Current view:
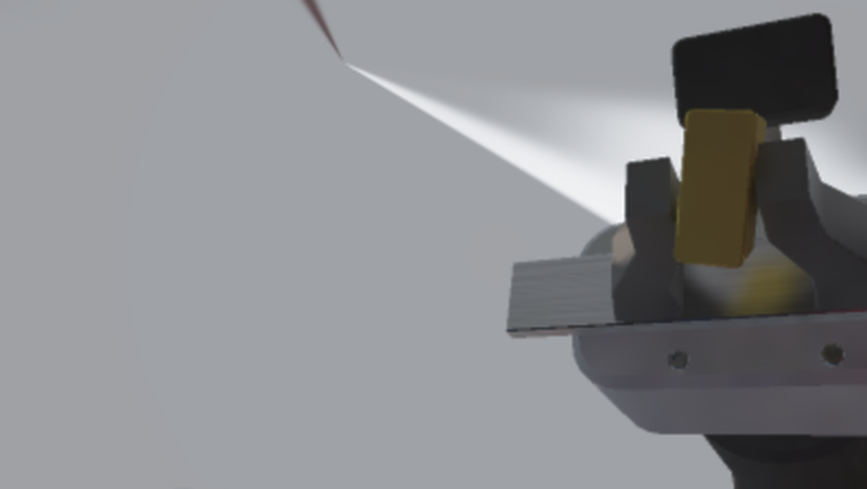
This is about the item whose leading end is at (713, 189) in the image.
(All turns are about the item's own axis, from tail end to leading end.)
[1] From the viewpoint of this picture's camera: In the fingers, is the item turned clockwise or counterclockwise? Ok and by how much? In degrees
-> Clockwise, 11°
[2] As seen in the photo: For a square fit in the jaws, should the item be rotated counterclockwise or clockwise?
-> Counterclockwise
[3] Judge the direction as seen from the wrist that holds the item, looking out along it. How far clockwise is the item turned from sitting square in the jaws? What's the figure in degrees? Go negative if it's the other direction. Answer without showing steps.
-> -11
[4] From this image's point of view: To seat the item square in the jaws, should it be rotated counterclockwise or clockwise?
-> Counterclockwise
